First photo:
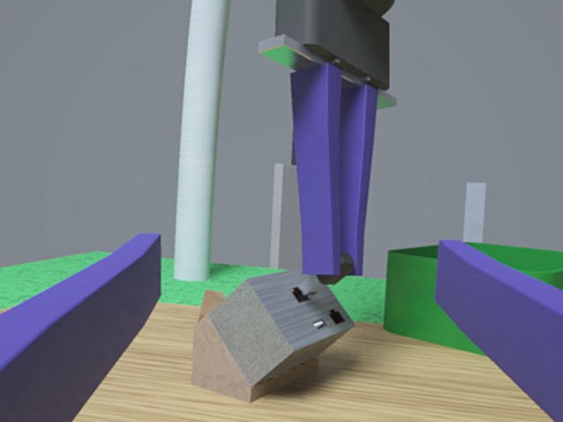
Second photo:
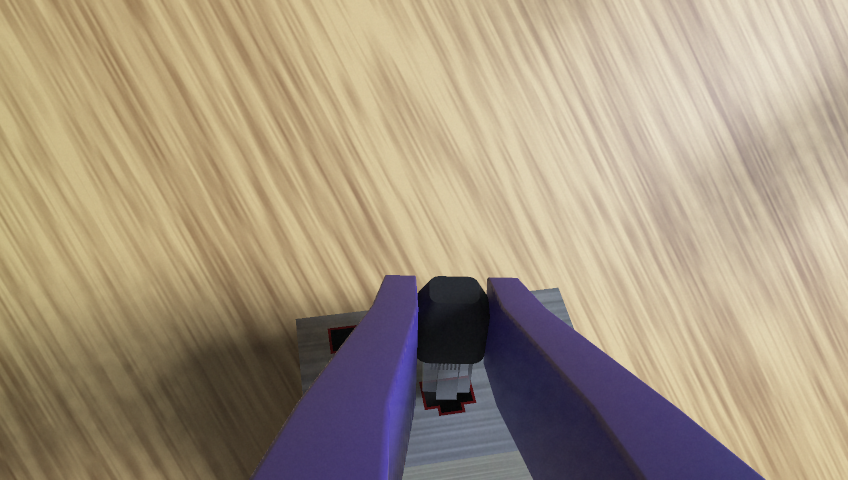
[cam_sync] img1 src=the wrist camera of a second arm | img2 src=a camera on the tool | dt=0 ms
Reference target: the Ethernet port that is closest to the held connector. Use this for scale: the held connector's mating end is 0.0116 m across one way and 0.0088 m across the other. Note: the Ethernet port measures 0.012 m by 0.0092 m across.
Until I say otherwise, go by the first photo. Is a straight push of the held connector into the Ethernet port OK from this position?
No. Tilt the held connector's tail end 2° up in the image, pivoting on its leading end. Twist it 10° counterclockwise, as seen from its tail end. Shift the held connector 0.8 mm toward the camera. Then push it straight in.
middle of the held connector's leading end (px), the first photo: (307, 290)
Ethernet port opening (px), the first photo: (300, 295)
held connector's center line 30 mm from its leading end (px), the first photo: (341, 262)
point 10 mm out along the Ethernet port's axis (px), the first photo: (311, 286)
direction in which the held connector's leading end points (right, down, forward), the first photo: [-0.65, 0.61, 0.45]
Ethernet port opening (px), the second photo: (447, 392)
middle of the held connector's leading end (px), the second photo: (445, 381)
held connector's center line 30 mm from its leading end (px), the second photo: (453, 303)
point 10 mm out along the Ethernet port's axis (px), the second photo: (449, 370)
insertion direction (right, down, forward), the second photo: [-0.04, 0.68, 0.73]
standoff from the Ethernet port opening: 5.1 mm
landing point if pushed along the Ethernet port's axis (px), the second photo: (444, 392)
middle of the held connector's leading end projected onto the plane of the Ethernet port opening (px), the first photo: (301, 295)

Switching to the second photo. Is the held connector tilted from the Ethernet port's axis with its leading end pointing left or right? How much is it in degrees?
0°
